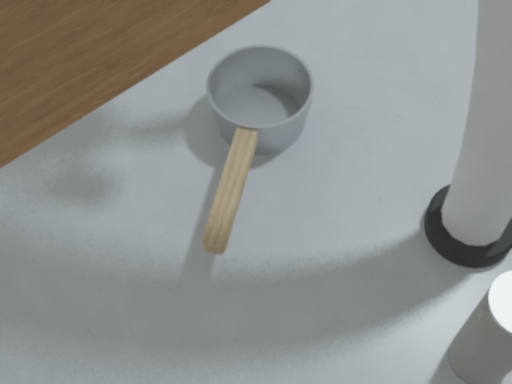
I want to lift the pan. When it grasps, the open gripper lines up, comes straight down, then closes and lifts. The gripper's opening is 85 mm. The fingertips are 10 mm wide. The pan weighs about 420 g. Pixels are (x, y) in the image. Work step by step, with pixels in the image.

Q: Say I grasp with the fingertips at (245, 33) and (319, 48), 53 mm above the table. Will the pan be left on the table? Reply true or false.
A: Way in: clear.
Between the pads: nothing. They close 10 mm to the side of it.
Answer: true
